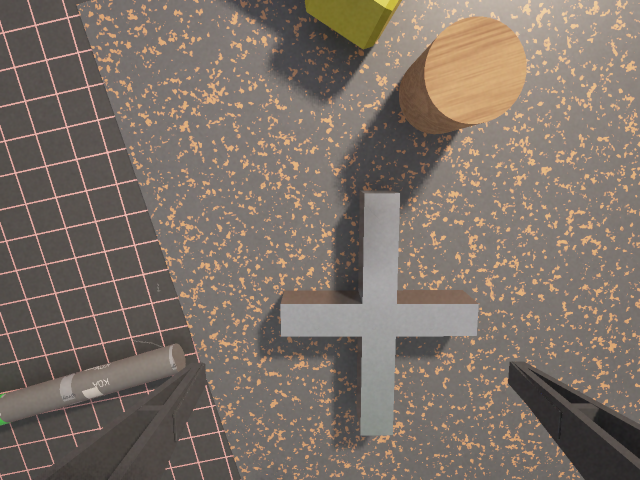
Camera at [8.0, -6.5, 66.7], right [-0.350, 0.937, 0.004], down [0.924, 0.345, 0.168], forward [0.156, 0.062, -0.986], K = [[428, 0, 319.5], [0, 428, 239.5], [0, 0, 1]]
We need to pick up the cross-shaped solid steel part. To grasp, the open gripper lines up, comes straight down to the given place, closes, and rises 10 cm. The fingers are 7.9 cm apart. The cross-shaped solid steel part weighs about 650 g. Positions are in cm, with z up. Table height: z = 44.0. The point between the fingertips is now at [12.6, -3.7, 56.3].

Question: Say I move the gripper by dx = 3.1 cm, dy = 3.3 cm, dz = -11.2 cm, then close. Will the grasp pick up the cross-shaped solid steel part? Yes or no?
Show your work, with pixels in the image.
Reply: Open fingertips: [301, 344] and [448, 343]
Their height above the table: 1.1 cm
Way in: clear.
The fingers overlap it by 1.3 cm from their tips.
Width at the pads: 1.6 cm
Once gripped, the pads press on it head-on.
Weight: about 650 g
Center of mass: [376, 312], 1.8 cm horizontally from the middle of where it's gripped
The pads can hold that.
Answer: Yes

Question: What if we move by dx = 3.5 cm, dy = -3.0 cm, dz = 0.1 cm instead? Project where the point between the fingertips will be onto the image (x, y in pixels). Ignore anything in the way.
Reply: [203, 453]
